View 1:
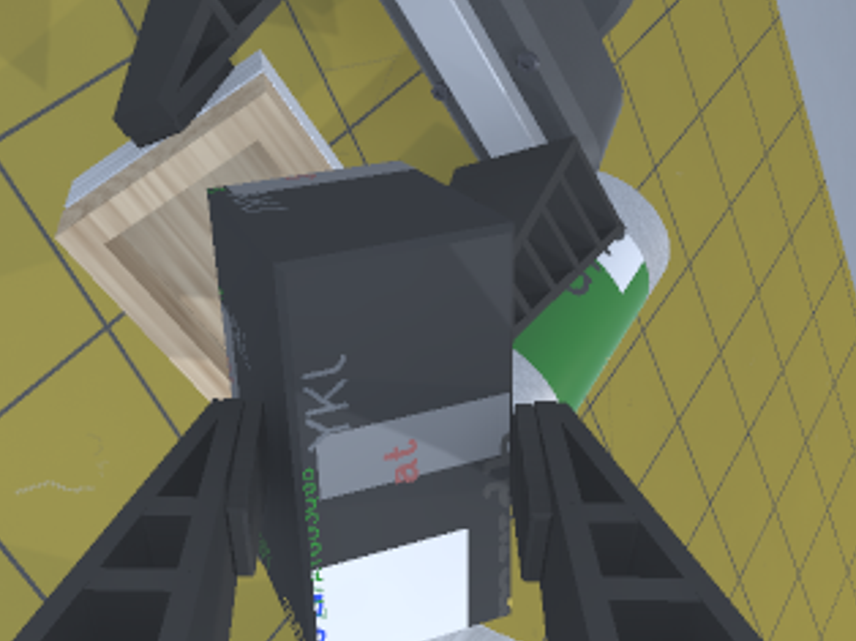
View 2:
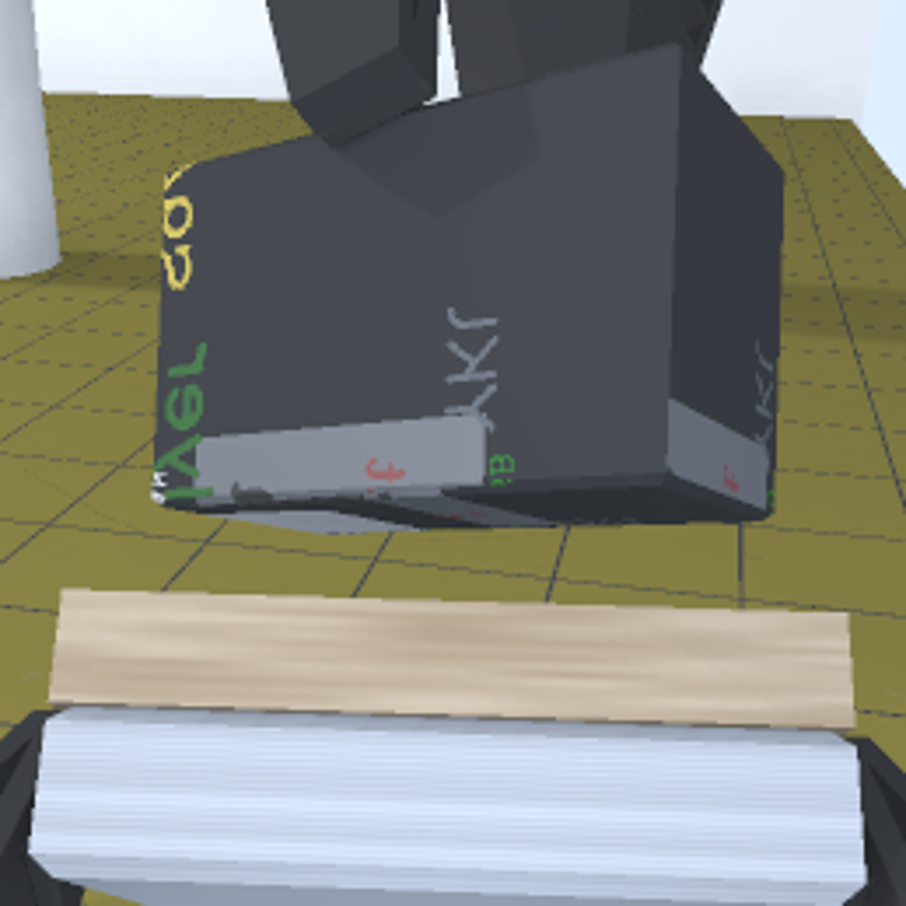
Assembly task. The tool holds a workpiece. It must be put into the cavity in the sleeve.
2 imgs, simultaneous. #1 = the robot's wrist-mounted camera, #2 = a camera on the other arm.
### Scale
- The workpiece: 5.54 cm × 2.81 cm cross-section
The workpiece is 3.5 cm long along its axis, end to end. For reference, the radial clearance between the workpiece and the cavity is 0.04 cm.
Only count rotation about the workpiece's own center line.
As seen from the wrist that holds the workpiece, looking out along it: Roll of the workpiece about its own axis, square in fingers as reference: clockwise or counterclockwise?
counterclockwise
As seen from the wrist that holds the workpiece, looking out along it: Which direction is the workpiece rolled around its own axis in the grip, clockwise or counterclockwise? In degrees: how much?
counterclockwise, 3°
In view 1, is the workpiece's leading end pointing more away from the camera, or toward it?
away
